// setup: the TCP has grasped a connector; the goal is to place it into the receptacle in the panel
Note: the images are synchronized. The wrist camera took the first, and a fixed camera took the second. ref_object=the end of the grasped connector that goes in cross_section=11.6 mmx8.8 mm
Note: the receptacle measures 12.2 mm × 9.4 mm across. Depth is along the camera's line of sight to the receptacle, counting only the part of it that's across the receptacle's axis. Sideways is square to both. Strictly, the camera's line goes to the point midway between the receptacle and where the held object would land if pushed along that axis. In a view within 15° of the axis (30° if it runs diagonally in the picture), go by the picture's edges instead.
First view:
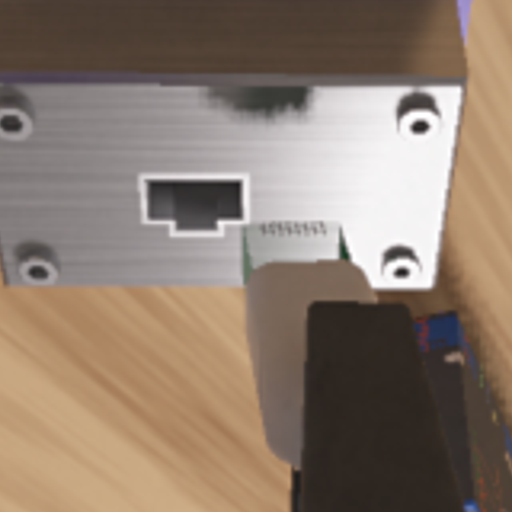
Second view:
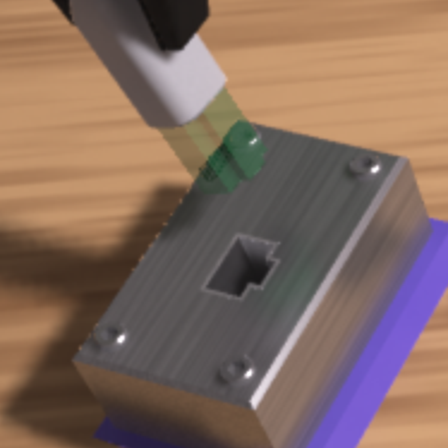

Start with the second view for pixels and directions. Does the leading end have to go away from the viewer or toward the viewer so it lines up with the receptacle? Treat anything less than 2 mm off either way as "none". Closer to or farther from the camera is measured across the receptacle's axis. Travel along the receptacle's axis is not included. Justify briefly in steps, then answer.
The second view: leading end at (236, 172), receptacle at (239, 266)
The first view: leading end at (290, 245), receptacle at (195, 199)
Let g be the gap along the axis, d the offset away from the second view's camera, and s the offset to the right in the second view
s ≈ 6.3 mm
In the second view it looks 14.9 mm out along the axis: 0.7 g + 0.72 d - 0.01 s = 14.9
In the first view it looks 5.0 mm out along the axis: 0.7 g - 0.55 d + 0.46 s = 5.0
Solving: g = 11.0 mm, d = 10.1 mm
So: toward
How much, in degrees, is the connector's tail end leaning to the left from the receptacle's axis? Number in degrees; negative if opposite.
9
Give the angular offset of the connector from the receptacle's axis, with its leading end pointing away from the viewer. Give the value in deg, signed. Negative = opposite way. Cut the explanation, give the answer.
-18
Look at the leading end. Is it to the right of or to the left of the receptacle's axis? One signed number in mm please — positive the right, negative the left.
6.3
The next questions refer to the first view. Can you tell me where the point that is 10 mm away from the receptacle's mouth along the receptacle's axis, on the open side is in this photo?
(194, 257)
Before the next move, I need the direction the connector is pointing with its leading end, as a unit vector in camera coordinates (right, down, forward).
[-0.16, -0.54, 0.82]
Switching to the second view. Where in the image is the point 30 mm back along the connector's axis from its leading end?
(137, 30)
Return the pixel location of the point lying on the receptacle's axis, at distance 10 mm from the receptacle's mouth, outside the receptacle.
(221, 229)
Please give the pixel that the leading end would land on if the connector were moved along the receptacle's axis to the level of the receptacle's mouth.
(255, 214)
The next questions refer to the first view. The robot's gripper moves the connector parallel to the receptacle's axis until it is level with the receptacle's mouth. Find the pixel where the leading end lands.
(287, 181)
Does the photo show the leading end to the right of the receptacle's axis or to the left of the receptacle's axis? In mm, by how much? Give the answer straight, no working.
right, 11.6 mm
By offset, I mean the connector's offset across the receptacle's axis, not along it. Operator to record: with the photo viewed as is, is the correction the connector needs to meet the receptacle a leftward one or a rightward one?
Leftward
